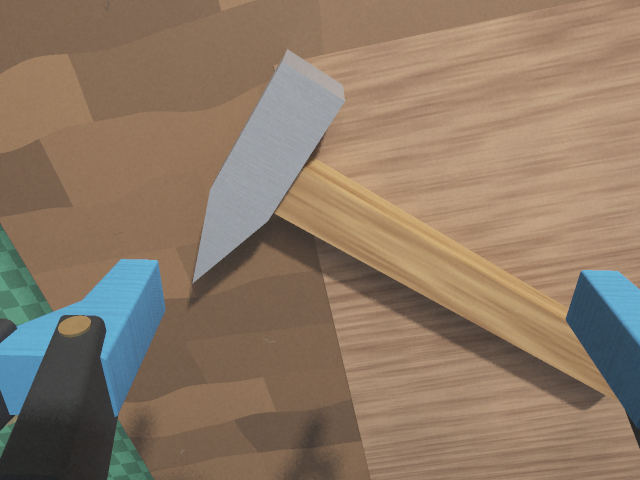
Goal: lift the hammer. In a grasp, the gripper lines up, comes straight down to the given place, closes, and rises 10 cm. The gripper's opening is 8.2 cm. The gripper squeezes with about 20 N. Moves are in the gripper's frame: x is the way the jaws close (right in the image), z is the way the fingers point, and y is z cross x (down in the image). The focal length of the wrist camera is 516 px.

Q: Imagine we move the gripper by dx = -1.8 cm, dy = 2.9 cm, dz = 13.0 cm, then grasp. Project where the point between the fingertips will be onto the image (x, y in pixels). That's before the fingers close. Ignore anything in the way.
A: (303, 177)

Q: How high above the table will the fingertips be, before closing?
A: 0.6 cm

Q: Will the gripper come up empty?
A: No.
